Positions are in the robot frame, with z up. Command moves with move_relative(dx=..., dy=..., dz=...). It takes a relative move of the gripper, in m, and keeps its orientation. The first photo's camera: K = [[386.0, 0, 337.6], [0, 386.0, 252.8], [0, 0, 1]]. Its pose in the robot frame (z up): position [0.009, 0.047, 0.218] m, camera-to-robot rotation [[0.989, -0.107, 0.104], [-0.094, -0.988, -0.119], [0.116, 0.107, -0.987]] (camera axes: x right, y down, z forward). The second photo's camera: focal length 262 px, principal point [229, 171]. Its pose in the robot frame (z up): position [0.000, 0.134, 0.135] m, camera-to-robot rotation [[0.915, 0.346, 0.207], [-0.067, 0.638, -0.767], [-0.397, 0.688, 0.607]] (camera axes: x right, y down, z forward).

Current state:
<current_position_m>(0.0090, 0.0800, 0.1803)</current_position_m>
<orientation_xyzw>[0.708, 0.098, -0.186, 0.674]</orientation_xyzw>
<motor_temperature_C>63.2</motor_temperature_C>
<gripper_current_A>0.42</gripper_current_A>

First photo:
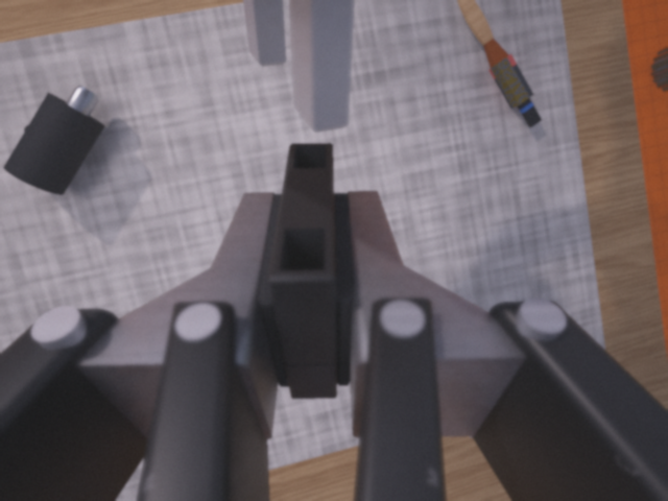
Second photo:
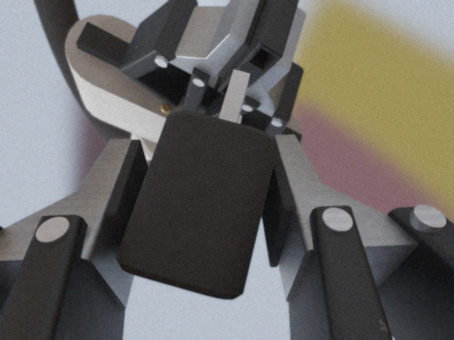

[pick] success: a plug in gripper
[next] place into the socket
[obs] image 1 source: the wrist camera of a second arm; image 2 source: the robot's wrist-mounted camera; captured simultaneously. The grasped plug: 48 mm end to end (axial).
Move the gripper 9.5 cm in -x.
move_relative(dx=-0.0950, dy=0.0000, dz=0.0000)

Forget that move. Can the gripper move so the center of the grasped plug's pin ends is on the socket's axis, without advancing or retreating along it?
move_relative(dx=0.0009, dy=-0.0041, dz=0.0055)

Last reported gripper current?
0.42 A
